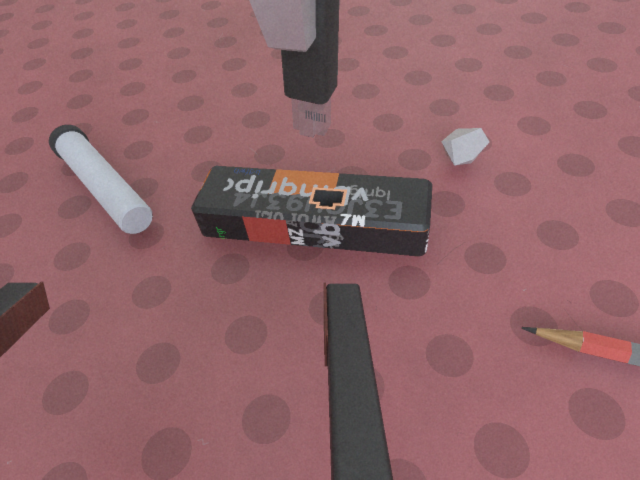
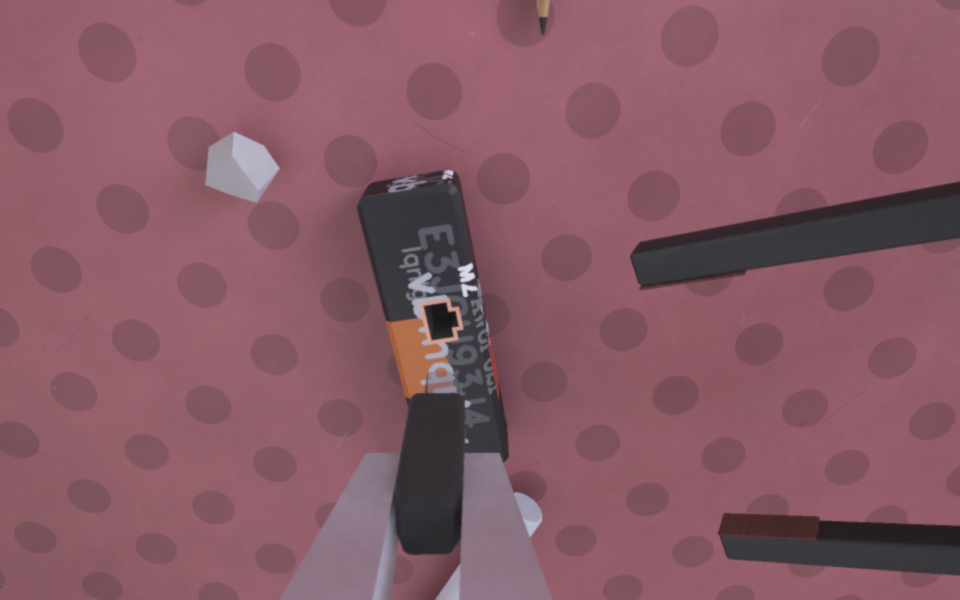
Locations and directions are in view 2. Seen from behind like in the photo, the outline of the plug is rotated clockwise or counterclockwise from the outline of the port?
clockwise
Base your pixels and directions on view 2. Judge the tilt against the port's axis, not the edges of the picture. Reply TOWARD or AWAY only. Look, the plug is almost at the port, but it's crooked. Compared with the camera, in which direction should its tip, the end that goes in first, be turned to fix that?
TOWARD
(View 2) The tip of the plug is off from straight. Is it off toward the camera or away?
away
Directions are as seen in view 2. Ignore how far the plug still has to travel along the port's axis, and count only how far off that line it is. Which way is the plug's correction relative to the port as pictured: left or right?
Left
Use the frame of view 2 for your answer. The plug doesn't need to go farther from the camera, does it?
No, it doesn't.
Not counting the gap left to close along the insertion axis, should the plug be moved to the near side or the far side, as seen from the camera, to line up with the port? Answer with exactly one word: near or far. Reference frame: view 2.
near
